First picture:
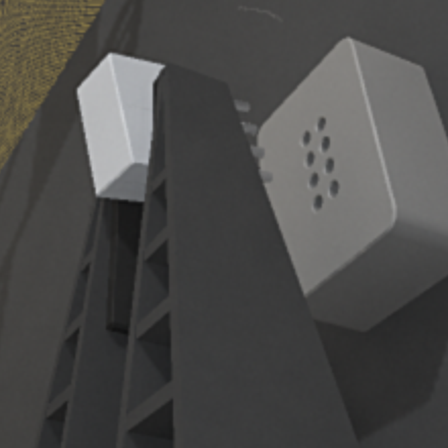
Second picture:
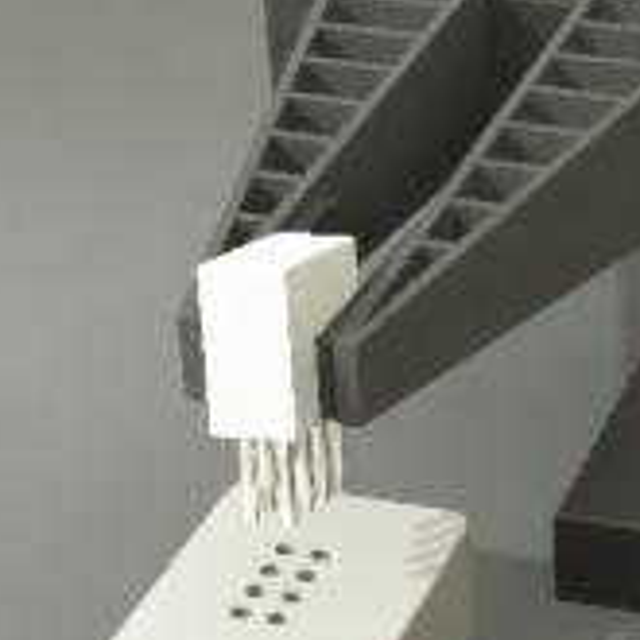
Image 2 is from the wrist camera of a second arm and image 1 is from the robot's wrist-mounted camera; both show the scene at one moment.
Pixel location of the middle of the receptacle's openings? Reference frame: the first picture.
(318, 163)

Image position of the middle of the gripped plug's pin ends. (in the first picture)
(249, 148)

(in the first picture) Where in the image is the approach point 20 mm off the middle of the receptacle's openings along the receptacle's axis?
(228, 133)

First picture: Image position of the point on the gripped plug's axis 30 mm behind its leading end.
(116, 125)

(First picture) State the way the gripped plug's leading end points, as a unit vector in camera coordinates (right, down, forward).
[0.80, 0.20, 0.56]

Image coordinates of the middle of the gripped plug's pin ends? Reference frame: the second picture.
(296, 505)

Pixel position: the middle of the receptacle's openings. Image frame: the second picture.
(282, 582)

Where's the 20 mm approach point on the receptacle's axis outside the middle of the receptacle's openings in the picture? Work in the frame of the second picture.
(271, 451)

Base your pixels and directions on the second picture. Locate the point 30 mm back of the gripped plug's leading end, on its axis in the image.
(279, 273)

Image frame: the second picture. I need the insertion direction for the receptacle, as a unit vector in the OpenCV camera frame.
[-0.02, 0.85, 0.52]

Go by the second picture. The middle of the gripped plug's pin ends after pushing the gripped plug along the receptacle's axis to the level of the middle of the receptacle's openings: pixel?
(303, 591)

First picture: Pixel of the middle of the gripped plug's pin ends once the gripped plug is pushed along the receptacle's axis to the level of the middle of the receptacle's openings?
(307, 167)

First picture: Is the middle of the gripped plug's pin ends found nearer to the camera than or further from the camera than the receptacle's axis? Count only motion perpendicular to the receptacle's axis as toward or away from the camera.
further

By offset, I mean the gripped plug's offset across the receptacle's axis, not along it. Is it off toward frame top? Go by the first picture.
No

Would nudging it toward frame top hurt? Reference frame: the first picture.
No

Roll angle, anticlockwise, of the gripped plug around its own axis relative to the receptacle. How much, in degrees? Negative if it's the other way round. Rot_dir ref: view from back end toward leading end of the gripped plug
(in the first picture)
-1.8

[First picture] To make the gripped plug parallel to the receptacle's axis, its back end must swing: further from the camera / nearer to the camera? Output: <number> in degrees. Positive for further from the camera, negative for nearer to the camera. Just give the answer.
14.7

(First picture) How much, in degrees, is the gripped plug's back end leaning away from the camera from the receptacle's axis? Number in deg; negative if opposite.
-14.7
